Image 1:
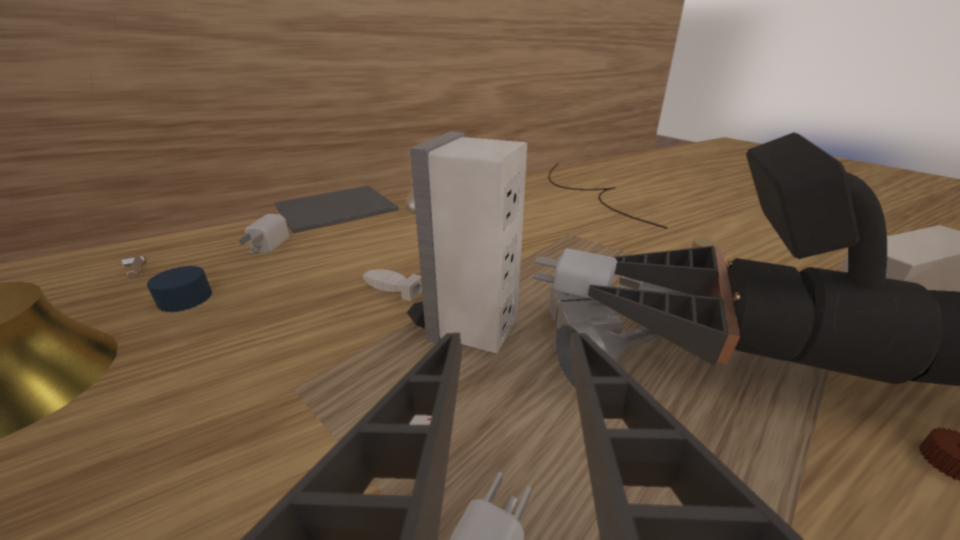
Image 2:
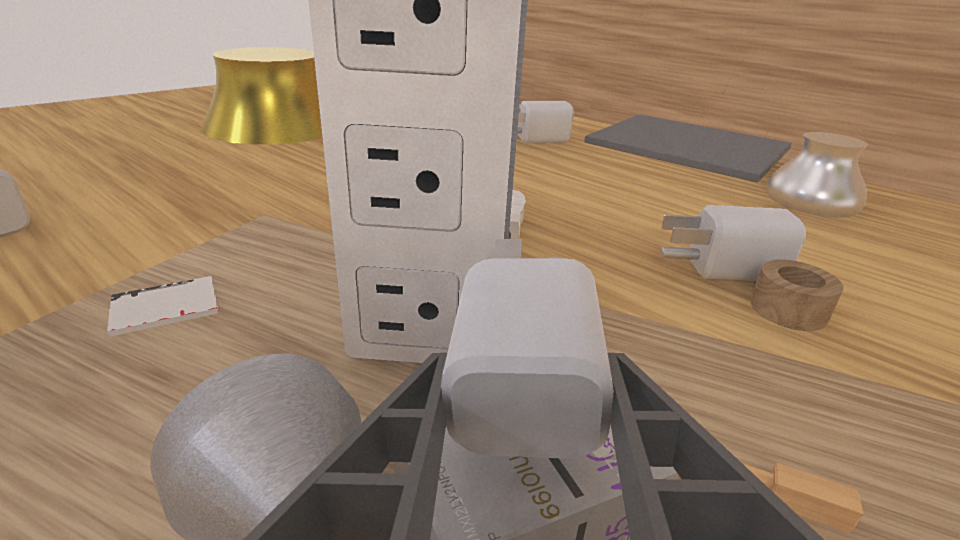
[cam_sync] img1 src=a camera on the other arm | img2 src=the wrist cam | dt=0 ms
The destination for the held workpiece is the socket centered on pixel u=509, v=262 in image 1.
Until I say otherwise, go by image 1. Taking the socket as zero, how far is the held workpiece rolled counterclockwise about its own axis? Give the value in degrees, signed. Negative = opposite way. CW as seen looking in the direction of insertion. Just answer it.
6
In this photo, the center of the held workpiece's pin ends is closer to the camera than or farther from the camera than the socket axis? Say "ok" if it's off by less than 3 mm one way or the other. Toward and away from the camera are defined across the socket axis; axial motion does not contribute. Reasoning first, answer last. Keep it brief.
Image 1: tip at (536, 263), socket at (509, 262)
Image 2: tip at (530, 264), socket at (404, 180)
Let g be the gap along the axis, d the offset away from image 1's camera, and s the offset downward in image 1
s ≈ -2.2 mm
In image 1 it looks 19.0 mm out along the axis: 0.97 g + 0.26 d = 19.0
In image 2 it looks 36.5 mm across the axis (right is positive): 1.0 d = 36.5
Solving: g = 9.8 mm, d = 36.5 mm
Answer: farther
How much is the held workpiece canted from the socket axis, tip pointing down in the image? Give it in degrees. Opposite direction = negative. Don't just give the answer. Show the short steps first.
Tip at (536, 263)
50 mm back along its center line: (611, 280)
If it were straight, that would be at (611, 277)
The difference has a component of 2.5 px down in the image
At about 1.54 px/mm, that's 2.5 / 1.54 = 1.6 mm
Its back end leans asin(1.6 / 50) = 2° that way, so its tip points up in the image
Answer: -2
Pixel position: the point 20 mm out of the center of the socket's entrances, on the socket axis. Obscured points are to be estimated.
(541, 268)
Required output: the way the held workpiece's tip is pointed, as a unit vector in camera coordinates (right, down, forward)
[-0.92, -0.21, 0.34]
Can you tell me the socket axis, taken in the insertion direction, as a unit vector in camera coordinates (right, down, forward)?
[-0.93, -0.18, 0.32]
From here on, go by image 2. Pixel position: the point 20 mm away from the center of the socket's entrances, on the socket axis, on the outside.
(386, 211)
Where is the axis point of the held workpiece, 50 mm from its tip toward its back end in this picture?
(525, 414)
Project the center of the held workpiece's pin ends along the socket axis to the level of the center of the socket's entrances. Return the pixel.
(529, 246)
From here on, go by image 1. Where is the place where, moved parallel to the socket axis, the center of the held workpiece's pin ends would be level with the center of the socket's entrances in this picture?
(523, 261)
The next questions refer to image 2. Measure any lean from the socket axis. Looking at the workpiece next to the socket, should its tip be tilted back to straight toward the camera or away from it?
Its tip should be tilted back away from the camera.
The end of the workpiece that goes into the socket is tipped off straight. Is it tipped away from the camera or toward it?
toward
